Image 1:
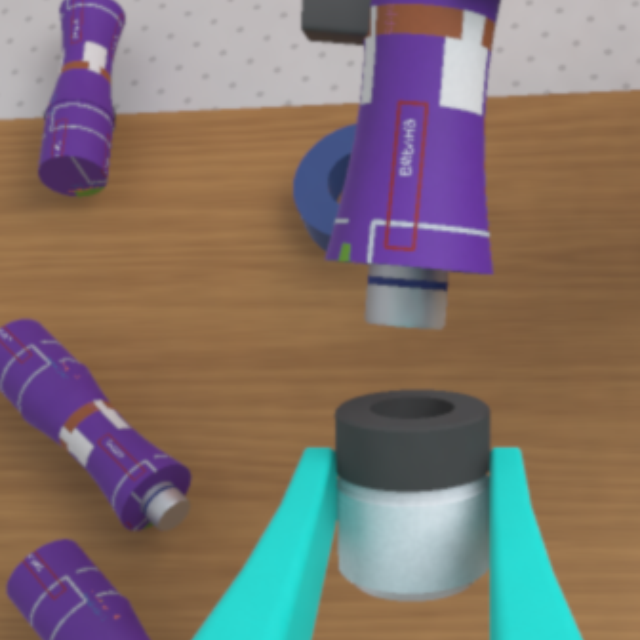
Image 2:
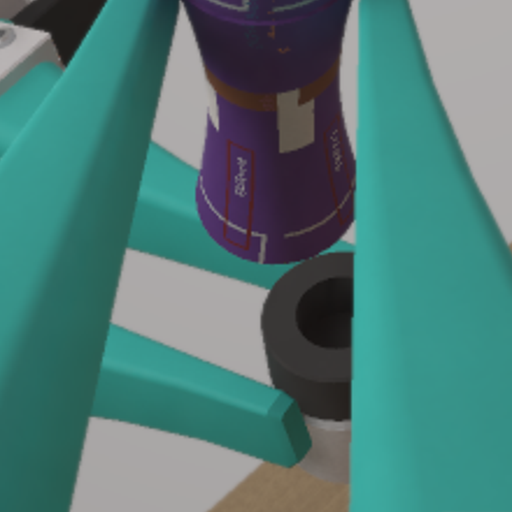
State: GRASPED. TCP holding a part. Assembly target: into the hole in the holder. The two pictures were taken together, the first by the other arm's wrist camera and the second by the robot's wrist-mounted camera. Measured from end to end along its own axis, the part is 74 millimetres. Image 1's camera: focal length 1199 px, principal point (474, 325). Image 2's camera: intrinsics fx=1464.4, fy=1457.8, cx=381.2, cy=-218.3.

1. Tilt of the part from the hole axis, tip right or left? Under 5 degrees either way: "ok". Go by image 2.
ok
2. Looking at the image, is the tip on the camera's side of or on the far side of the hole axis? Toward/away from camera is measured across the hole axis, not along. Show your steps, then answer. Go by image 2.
Image 2: tip at (280, 221), hole at (338, 312)
Image 1: tip at (404, 325), hole at (412, 407)
Let g be the gap along the axis, d the offset away from image 2's camera, and s the offset to the right in image 2
s ≈ -5.8 mm
In image 2 it looks 12.2 mm out along the axis: 0.62 g + 0.78 d + 0.02 s = 12.2
In image 1 it looks 10.3 mm out along the axis: 0.97 g - 0.16 d + 0.2 s = 10.3
Solving: g = 12.7 mm, d = 5.7 mm
Answer: Far side
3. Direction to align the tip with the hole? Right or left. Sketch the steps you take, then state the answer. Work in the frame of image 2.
Tip at (280, 221), hole at (338, 312)
Gap along the axis ≈ 12.8 mm
Pushed straight in, it lands at (291, 286)
Its miss has a component of 43.2 px left
Scale that way ≈ 7.51 px/mm
Offset = 43.2 / 7.51 = 5.8 mm
Answer: Right
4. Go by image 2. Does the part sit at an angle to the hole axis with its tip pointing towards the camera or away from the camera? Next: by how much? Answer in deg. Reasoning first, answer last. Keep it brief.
Tip at (280, 221)
30 mm back along its center line: (273, 80)
If it were straight, that would be at (253, 50)
The difference has a component of 29.6 px towards the camera
At about 5.73 px/mm, that's 29.6 / 5.73 = 5.2 mm
Its rear end leans asin(5.2 / 30) = 10° that way, so its tip points away from the camera
Answer: Away, 10 degrees
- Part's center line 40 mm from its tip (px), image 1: (431, 6)
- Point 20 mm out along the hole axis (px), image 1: (410, 259)
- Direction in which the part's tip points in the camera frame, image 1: [-0.09, 1.00, 0.03]
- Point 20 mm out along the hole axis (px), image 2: (324, 207)
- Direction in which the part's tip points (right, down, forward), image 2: [-0.02, 0.75, 0.66]
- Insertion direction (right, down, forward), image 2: [0.07, 0.85, 0.53]
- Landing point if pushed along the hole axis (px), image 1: (405, 423)
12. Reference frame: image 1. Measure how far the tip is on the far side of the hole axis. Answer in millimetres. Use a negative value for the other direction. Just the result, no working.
-7.9
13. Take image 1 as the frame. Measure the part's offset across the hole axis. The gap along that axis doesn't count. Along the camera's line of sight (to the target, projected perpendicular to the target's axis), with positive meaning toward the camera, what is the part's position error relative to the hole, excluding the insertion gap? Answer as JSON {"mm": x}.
{"mm": 7.9}
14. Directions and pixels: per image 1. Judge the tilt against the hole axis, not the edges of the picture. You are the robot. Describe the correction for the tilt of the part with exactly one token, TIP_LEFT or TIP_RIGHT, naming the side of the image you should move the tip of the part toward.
TIP_RIGHT
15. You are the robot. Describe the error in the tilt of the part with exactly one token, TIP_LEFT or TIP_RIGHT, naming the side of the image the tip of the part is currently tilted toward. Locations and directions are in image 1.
TIP_LEFT
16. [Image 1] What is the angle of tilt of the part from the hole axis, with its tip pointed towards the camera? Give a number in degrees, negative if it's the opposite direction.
9
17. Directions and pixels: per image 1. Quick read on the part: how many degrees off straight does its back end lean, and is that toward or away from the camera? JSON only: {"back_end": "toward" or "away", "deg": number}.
{"back_end": "away", "deg": 9}
